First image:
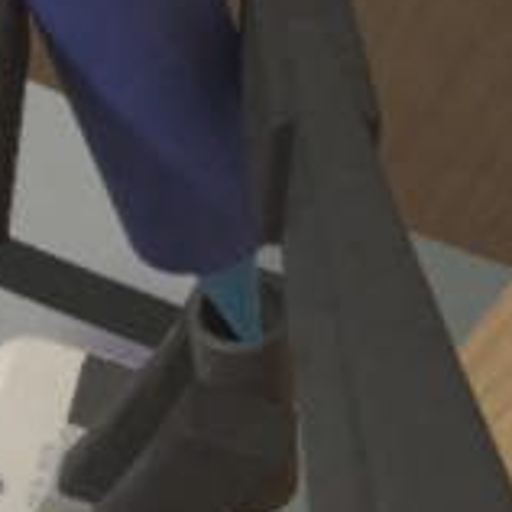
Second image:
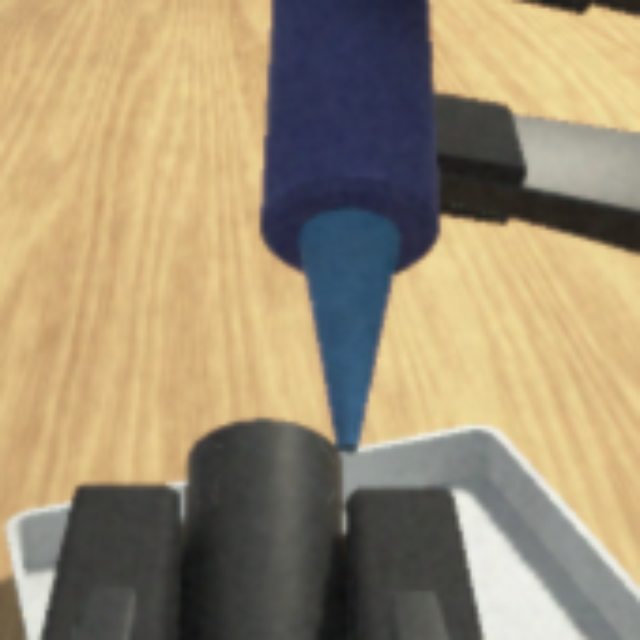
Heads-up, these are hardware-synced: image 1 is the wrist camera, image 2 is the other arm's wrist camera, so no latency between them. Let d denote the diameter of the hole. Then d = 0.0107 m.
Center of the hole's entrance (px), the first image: (240, 308)
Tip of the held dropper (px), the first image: (252, 339)
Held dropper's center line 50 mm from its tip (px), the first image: (135, 21)
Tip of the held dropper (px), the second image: (347, 448)
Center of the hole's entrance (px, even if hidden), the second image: (264, 461)
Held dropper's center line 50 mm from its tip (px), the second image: (350, 32)
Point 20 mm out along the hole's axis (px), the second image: (266, 286)
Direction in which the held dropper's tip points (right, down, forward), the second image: [-0.04, 0.88, -0.47]
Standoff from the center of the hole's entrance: 3.2 mm
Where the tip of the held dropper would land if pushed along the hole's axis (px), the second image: (348, 478)
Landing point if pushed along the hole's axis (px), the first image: (253, 355)
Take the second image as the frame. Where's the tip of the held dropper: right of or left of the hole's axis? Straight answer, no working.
Right
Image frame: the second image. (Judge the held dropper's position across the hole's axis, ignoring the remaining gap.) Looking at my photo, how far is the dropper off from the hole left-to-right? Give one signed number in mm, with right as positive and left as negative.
+7.2 mm
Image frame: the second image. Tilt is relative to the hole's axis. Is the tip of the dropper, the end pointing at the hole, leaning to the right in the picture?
No
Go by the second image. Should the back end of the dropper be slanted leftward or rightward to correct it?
It should be slanted leftward.
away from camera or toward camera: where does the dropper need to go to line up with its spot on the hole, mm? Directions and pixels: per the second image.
toward camera, 2.8 mm
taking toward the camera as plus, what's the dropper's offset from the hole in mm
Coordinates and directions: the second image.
-2.8 mm
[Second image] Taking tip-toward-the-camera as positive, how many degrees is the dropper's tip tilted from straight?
-9.1 degrees
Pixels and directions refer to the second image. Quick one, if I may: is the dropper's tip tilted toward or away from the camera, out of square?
Away
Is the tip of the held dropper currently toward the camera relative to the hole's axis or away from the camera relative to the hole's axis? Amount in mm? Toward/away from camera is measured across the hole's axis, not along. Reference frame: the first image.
Toward, 7.6 mm
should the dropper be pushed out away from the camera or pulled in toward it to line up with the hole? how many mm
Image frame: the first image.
pushed out away from the camera, 7.6 mm
